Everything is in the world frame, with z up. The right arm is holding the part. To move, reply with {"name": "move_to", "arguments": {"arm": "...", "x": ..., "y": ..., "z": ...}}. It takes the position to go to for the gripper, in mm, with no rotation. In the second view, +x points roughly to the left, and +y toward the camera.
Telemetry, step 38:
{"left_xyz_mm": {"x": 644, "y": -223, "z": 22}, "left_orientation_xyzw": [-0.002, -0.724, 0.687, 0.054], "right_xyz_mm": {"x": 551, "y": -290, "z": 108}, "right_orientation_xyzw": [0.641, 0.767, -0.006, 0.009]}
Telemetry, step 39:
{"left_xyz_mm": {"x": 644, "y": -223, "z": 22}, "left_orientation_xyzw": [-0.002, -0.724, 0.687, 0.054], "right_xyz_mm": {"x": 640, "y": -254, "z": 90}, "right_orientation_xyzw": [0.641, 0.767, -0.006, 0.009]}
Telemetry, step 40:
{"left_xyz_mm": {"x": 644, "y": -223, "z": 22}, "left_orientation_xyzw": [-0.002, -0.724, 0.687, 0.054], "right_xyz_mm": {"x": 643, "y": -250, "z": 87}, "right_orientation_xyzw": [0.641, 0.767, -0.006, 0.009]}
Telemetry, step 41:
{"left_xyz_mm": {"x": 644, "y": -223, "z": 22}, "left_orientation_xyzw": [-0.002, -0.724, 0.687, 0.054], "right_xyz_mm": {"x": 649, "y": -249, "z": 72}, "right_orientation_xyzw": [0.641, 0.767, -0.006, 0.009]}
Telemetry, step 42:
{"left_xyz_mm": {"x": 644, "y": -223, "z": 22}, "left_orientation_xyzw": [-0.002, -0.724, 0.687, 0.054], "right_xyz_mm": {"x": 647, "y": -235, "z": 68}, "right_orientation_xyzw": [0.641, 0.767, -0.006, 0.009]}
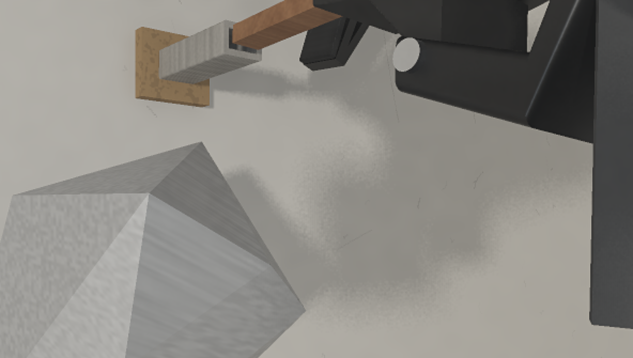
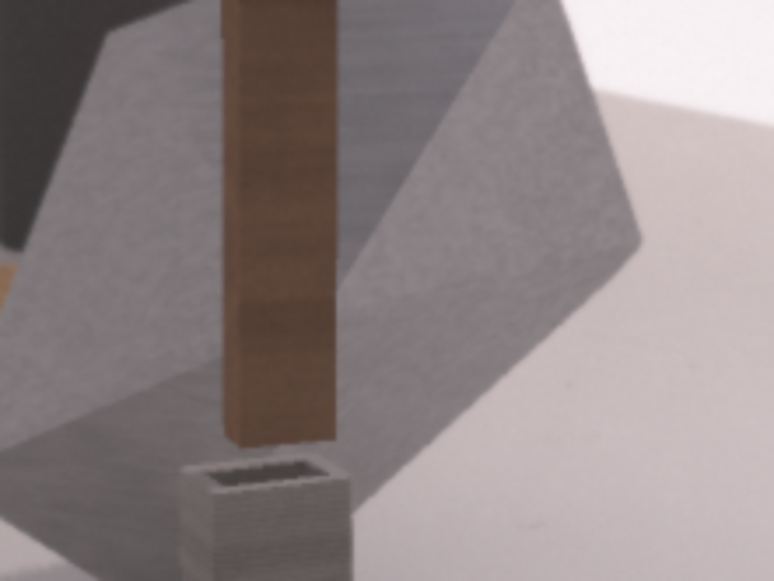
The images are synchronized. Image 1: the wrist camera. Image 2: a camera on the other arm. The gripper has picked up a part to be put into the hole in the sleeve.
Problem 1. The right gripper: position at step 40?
{"x": 643, "y": -250, "z": 87}
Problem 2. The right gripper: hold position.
{"name": "move_to", "arguments": {"arm": "right", "x": 647, "y": -235, "z": 68}}
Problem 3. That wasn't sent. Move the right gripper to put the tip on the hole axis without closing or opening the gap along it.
{"name": "move_to", "arguments": {"arm": "right", "x": 648, "y": -235, "z": 68}}
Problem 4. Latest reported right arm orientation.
[0.641, 0.767, -0.006, 0.009]
